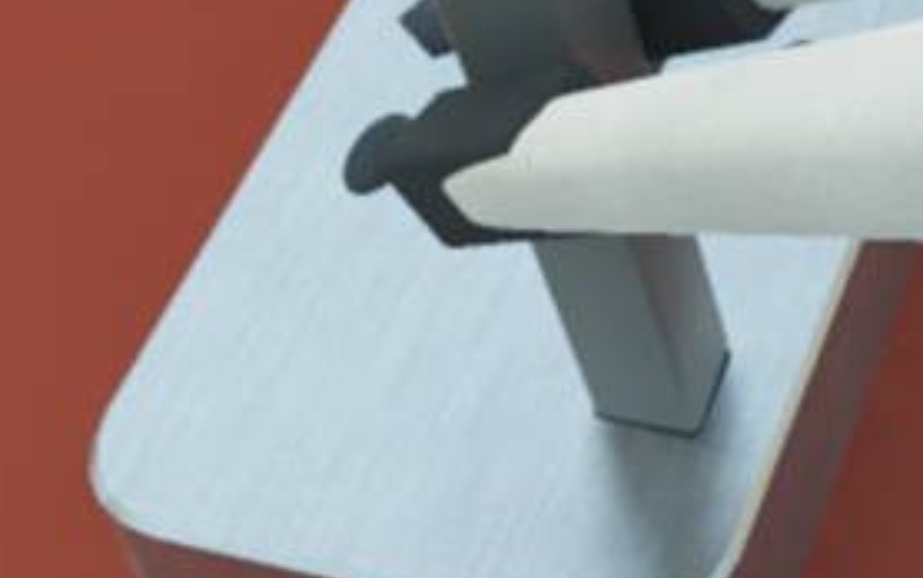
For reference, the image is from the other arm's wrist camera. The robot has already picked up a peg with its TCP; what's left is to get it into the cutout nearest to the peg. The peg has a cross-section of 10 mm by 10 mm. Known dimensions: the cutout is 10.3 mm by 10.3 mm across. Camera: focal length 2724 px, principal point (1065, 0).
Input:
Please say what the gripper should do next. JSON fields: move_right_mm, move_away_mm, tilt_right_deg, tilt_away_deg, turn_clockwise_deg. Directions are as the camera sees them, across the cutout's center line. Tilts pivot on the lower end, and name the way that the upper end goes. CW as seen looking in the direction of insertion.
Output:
{"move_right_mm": 0.0, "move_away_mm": 0.0, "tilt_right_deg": 4, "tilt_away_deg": 5, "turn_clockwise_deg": 1}
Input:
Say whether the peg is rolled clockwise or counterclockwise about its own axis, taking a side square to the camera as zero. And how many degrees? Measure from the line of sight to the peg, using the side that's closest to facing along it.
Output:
Clockwise, 34.7°
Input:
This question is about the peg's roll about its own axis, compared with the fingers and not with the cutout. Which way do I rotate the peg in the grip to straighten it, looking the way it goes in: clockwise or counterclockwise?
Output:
clockwise
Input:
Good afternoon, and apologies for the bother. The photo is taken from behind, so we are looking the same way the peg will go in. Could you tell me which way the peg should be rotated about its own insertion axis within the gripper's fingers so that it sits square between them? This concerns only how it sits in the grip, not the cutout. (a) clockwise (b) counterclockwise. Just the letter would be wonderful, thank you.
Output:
a
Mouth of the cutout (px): (663, 382)
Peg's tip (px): (662, 376)
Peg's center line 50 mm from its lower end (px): (549, 47)
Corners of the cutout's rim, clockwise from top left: (629, 325), (735, 348), (697, 440), (588, 416)
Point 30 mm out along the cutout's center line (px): (621, 170)
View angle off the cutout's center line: 35.9°
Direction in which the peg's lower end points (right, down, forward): [0.05, 0.60, 0.80]
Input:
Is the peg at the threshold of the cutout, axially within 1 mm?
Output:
Yes
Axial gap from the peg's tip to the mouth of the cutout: 0.9 mm
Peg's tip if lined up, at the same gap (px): (661, 376)
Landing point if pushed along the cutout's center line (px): (663, 382)
